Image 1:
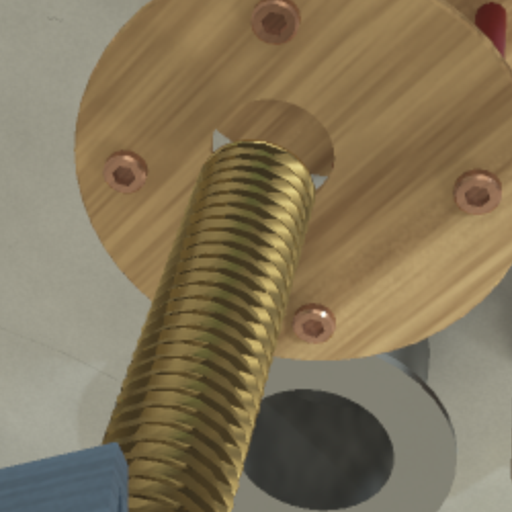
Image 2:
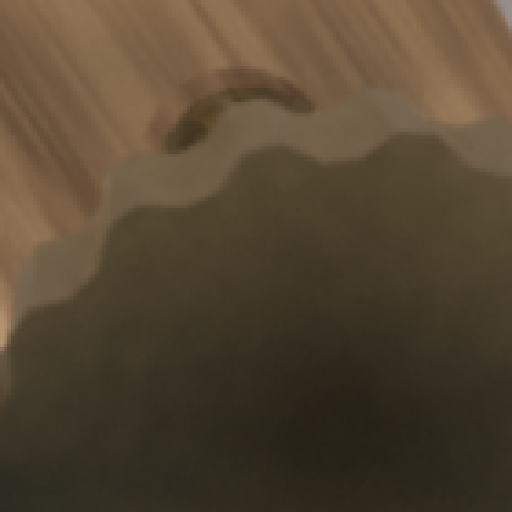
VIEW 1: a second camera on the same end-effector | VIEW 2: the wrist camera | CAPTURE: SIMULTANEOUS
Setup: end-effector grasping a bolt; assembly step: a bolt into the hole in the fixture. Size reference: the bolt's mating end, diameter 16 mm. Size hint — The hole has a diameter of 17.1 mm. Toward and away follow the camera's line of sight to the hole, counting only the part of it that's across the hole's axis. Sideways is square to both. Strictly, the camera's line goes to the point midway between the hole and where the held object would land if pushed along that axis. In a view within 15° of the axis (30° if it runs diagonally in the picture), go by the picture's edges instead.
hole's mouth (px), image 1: (271, 154)
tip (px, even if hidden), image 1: (257, 185)
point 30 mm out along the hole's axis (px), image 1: (235, 277)
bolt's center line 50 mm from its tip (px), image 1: (173, 452)
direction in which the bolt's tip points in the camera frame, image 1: [0.28, -0.64, 0.71]
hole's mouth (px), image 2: (237, 164)
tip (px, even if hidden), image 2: (249, 176)
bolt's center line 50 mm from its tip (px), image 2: (303, 332)
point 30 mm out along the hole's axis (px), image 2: (292, 260)
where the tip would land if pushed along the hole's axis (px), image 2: (236, 155)
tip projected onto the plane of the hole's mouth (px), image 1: (266, 156)

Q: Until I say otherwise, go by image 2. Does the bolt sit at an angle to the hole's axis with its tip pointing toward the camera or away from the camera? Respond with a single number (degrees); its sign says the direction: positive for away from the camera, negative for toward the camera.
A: 5

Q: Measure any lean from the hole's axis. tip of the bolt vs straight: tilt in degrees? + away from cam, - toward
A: +5°

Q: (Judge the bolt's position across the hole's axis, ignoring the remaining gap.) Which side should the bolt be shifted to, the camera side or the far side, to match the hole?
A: The far side, 0.7 mm.

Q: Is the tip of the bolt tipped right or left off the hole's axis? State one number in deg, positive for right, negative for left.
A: 2

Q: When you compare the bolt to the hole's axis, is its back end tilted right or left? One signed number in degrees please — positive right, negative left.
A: -2
